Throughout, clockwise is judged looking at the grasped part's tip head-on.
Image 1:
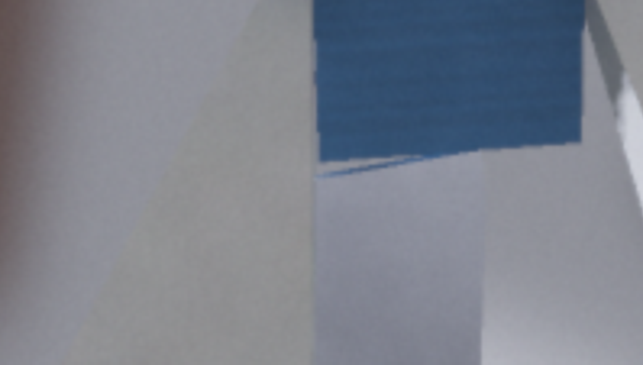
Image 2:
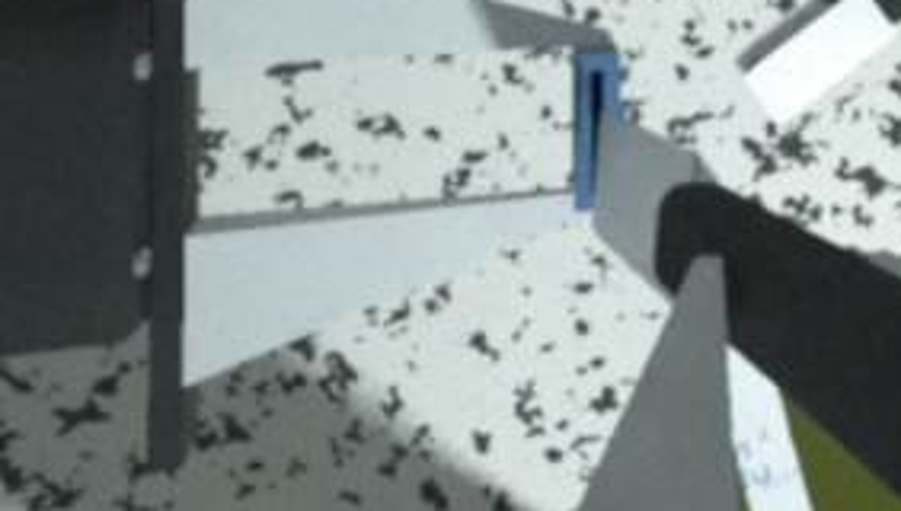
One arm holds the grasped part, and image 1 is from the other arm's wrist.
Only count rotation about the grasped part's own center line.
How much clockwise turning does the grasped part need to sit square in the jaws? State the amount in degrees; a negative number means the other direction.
6
